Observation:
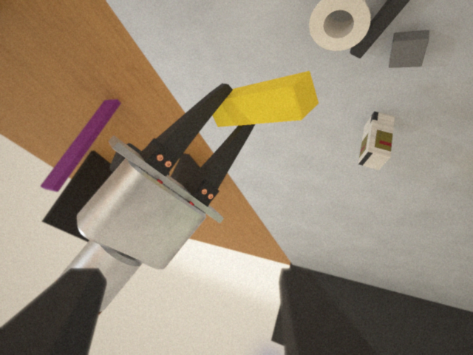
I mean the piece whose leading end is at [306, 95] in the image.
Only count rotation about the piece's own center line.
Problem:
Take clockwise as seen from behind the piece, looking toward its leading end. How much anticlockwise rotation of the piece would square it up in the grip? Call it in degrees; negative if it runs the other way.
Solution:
-21
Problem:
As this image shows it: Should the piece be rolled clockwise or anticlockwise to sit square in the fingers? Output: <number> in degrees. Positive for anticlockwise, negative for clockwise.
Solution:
+21
